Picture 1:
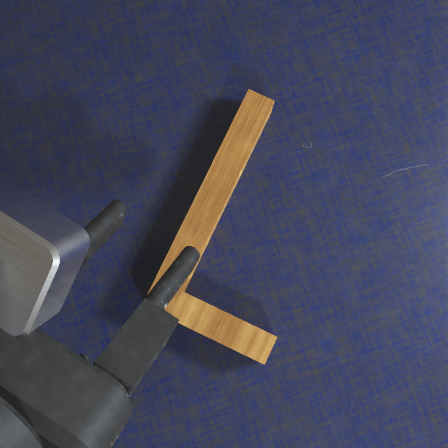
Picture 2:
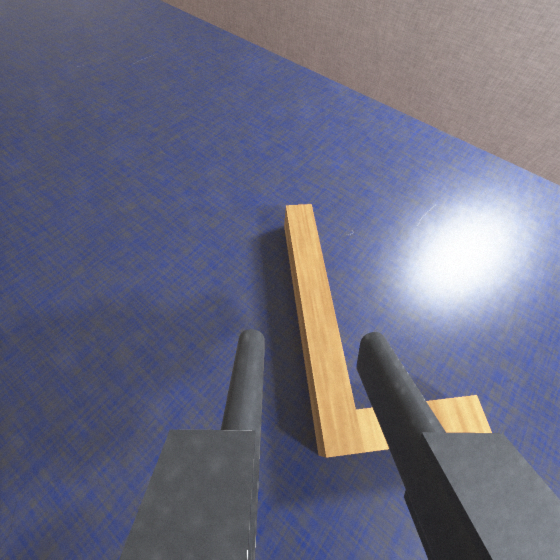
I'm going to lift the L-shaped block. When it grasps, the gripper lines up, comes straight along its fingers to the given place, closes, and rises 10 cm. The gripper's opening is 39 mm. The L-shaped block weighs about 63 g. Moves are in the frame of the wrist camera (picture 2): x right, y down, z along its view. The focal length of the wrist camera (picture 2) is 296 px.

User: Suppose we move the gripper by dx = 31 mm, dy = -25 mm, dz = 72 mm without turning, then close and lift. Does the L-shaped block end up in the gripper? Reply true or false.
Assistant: false

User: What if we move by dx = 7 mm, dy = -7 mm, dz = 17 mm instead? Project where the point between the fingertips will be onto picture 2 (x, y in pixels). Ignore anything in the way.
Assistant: (322, 329)

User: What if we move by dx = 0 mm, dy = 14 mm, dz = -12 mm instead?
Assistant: (314, 398)

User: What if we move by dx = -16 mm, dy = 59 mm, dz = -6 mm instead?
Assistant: (272, 504)

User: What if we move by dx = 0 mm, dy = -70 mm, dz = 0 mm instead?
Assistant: (311, 183)
